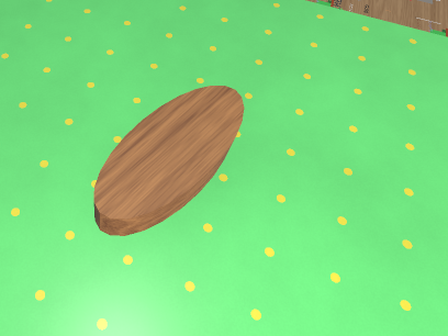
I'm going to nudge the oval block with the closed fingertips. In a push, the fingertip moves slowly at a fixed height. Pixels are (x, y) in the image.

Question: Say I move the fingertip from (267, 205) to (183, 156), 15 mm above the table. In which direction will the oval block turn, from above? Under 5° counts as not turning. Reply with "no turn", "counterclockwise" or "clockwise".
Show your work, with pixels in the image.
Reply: In the image, it goes mostly left.
The center of mass is at (170, 156). Projected to the push's height, it's at (172, 150).
The push's line passes through the center of mass.
Pushing left, through the center of mass, slides it with almost no turn.
Answer: no turn
